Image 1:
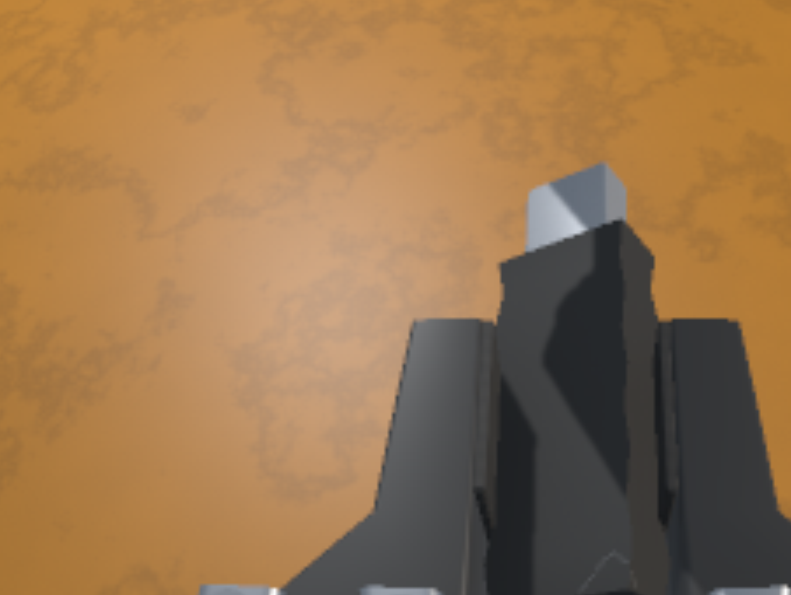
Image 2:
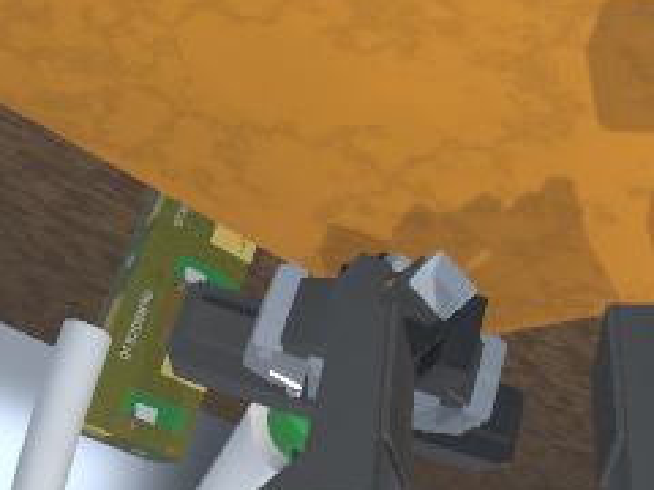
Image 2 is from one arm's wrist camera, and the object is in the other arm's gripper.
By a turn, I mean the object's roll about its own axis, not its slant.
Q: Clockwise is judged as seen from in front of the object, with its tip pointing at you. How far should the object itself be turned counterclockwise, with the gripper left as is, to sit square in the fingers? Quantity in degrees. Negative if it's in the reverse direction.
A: 30.1
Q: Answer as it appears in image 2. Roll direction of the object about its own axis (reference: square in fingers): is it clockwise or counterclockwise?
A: Clockwise
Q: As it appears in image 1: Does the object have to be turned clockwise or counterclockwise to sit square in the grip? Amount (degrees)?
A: Clockwise, 30.1°
